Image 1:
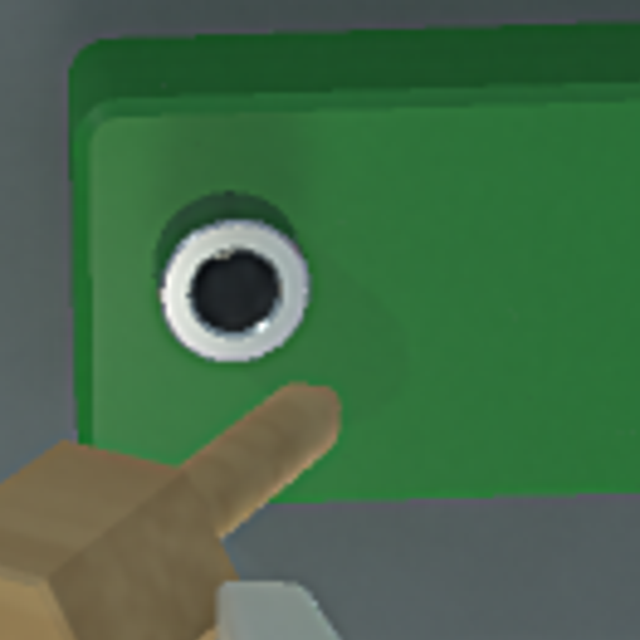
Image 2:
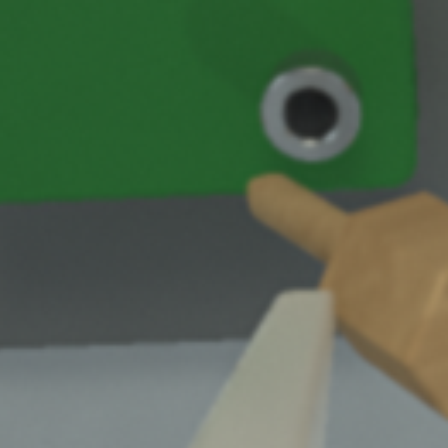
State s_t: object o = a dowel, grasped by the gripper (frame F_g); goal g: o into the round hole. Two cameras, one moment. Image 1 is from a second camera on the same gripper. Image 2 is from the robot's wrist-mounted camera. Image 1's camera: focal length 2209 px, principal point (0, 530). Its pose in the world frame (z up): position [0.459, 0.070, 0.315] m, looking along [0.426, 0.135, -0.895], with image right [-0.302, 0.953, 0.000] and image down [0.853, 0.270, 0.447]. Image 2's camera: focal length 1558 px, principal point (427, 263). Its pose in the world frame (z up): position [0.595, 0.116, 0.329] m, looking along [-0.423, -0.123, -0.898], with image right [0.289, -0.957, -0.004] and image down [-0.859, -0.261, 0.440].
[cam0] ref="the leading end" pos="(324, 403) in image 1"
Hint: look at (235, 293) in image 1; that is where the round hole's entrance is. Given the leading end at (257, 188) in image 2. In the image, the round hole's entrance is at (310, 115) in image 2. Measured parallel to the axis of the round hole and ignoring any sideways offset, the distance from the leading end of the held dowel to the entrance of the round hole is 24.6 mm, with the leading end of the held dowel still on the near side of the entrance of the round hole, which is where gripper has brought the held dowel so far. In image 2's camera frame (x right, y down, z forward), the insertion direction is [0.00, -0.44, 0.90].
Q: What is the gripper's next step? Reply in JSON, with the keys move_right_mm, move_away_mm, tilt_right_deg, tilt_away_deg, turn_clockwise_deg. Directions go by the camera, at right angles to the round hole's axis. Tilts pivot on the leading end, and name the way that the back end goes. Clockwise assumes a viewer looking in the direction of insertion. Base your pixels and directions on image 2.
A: {"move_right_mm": 4.5, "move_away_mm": -1.2, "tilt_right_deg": -32, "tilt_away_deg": 12, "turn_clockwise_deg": 0}
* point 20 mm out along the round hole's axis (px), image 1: (259, 381)
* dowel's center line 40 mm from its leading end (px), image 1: (49, 622)
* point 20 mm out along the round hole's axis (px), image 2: (298, 173)
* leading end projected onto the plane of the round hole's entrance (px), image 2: (276, 116)
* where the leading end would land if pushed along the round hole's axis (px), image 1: (287, 293)
